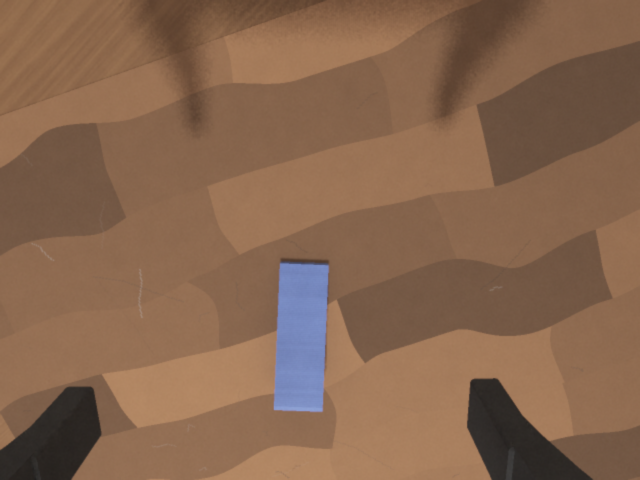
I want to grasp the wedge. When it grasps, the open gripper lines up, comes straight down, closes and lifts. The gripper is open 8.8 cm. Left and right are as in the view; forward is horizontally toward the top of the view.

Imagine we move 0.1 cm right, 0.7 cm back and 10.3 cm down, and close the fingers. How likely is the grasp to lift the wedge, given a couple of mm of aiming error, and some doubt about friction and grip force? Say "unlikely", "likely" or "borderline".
unlikely

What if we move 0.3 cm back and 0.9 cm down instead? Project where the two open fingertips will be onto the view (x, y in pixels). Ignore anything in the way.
(116, 398) and (456, 391)
